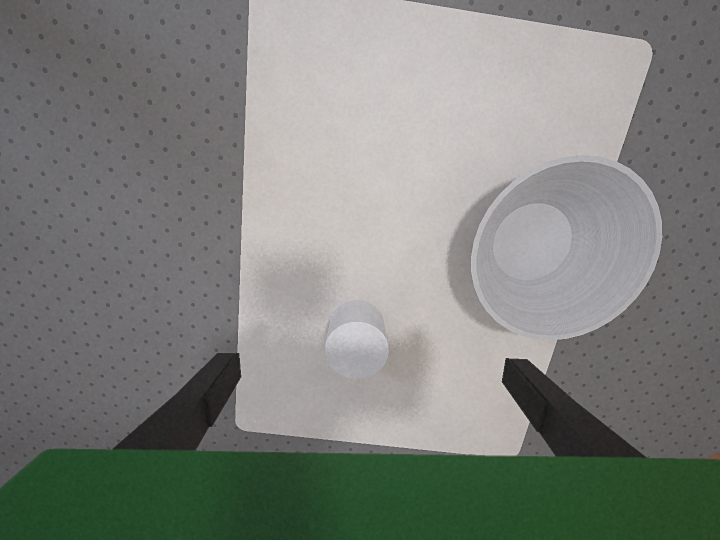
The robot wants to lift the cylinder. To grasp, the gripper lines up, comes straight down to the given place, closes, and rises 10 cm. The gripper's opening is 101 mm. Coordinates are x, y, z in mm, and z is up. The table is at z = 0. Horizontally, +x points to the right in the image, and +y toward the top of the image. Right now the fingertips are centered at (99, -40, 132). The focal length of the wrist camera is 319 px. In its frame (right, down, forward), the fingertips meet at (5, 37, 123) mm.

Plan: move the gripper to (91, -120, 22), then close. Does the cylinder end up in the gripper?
No.
